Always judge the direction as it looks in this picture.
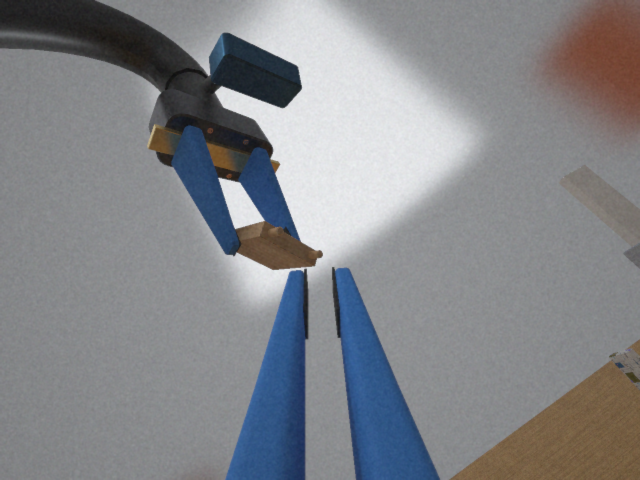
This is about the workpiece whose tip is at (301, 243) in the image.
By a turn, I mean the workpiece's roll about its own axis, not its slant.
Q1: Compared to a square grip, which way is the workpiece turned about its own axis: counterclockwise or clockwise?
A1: Clockwise
